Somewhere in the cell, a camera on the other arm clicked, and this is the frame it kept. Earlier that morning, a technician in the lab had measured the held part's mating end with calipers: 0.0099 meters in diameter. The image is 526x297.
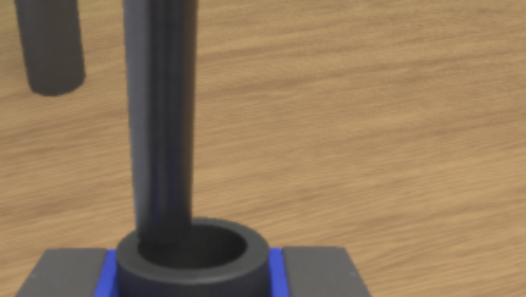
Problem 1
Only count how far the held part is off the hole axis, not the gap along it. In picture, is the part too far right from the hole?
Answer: No

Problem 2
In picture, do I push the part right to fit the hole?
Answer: Yes

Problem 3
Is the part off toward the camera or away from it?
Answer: away

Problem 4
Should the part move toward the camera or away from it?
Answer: toward

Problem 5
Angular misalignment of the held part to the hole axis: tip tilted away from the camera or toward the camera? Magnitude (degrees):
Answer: toward, 0.6°

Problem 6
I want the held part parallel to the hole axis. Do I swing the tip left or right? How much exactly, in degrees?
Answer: right, 0.8°

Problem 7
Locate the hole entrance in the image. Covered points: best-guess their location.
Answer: (192, 245)

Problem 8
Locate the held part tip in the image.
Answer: (163, 232)

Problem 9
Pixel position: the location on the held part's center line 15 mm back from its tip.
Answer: (161, 128)

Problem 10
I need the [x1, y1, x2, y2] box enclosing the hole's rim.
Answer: [136, 224, 247, 269]

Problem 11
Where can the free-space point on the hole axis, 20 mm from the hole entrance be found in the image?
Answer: (189, 101)

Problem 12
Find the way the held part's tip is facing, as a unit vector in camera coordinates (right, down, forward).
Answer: [-0.02, 0.86, 0.50]

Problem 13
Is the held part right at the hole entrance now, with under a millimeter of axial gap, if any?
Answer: yes

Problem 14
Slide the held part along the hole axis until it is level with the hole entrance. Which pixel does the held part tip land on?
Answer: (163, 233)
